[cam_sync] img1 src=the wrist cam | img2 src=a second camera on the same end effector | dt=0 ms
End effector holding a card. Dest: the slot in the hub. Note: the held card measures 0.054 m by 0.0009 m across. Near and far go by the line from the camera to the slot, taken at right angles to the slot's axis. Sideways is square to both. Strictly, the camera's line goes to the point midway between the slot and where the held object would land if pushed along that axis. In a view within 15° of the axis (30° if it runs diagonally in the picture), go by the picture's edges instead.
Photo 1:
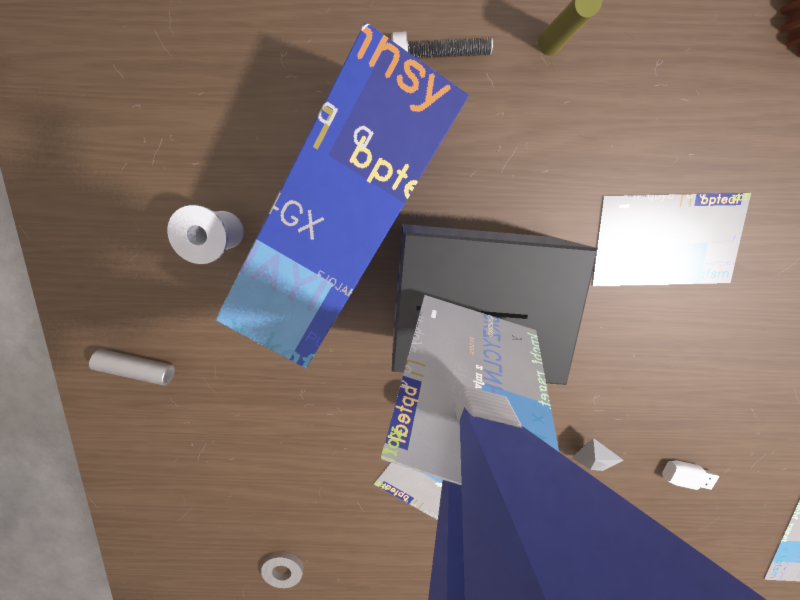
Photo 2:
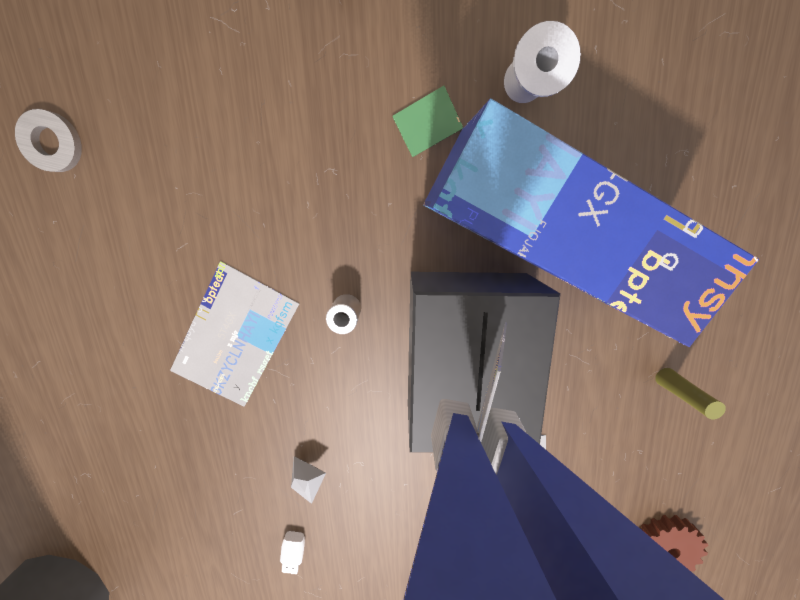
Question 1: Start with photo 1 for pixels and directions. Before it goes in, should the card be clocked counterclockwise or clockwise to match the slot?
counterclockwise

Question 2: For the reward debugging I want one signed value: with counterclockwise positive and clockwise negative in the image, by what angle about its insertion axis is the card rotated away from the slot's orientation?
-10.6°

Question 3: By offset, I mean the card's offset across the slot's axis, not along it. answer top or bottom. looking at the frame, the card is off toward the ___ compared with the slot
top

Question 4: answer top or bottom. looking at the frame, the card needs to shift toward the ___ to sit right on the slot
bottom

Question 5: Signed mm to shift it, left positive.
1.5 mm

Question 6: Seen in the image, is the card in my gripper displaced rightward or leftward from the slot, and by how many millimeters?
Rightward, 1.5 mm

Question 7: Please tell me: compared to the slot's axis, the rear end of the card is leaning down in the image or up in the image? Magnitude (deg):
down, 16.6°

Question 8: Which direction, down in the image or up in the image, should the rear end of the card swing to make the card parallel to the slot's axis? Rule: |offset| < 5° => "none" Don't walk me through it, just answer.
up
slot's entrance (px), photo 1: (472, 312)
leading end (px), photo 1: (479, 313)
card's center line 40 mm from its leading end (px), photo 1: (478, 372)
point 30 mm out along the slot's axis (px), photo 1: (486, 334)
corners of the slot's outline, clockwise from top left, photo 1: (416, 305), (527, 314), (527, 319), (416, 310)
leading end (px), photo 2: (491, 374)
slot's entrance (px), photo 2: (481, 363)
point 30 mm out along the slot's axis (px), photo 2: (496, 393)
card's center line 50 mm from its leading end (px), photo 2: (483, 413)
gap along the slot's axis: 9.8 mm
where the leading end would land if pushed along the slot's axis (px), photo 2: (487, 365)
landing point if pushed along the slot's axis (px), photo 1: (475, 306)

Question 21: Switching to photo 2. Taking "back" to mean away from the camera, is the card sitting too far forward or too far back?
too far back

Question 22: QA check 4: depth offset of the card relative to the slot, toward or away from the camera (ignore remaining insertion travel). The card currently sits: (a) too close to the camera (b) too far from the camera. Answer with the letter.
b
